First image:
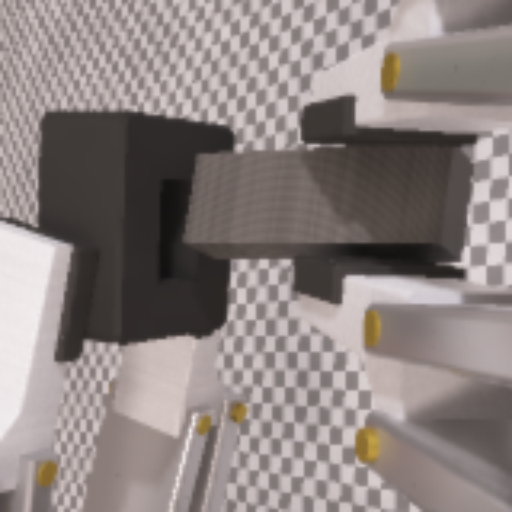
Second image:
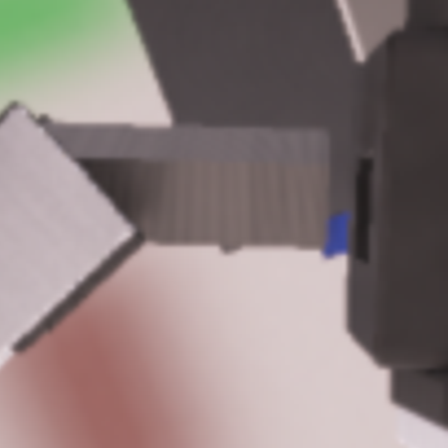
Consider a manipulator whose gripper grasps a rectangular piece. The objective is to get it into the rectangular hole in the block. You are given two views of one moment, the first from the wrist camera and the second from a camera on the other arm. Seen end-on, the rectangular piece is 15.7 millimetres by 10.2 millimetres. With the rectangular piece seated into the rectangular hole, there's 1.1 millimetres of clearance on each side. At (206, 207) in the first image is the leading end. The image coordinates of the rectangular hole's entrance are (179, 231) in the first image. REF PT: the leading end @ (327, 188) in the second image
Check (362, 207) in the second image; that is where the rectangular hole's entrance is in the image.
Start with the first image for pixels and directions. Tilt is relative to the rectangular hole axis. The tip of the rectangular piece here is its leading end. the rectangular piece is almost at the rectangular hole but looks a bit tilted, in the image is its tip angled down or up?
its tip is angled down.

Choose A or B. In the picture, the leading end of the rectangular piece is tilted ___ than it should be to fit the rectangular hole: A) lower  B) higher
A

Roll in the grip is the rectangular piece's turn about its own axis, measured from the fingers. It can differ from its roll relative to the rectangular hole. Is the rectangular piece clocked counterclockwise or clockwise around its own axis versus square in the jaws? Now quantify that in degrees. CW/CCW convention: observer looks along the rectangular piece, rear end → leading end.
Clockwise, 17°

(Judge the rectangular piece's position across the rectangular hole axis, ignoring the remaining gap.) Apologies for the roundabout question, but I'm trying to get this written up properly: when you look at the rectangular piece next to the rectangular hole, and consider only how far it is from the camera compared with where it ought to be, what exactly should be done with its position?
Move it closer to the camera

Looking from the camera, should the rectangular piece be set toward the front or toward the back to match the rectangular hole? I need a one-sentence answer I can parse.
It should be set toward the front.

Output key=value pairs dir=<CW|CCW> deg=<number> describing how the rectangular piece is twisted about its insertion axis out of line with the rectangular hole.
dir=CW deg=17

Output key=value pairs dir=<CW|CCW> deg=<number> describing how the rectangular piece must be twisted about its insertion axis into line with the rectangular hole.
dir=CCW deg=17
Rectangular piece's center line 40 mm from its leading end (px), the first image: (423, 203)
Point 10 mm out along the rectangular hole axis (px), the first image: (228, 234)
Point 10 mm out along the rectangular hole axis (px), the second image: (278, 204)
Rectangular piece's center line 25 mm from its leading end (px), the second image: (120, 181)
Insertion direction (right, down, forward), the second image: [1.00, 0.02, 0.06]
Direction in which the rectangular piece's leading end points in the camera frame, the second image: [1.00, 0.03, 0.00]
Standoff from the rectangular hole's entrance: 4.0 mm
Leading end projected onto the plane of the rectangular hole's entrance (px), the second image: (359, 189)
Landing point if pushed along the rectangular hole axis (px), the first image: (187, 206)
